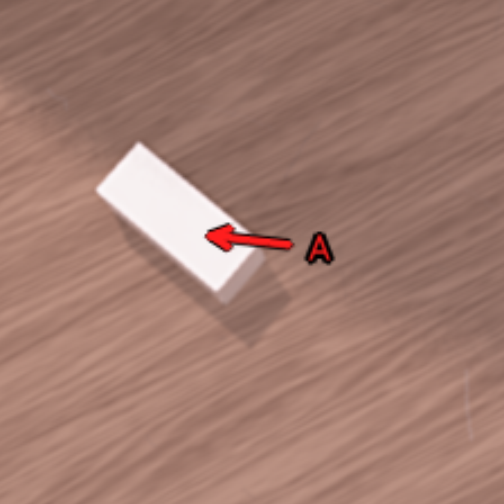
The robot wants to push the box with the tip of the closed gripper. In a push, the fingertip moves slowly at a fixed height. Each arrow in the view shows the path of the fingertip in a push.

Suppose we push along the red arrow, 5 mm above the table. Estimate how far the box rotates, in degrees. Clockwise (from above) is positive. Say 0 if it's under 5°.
12
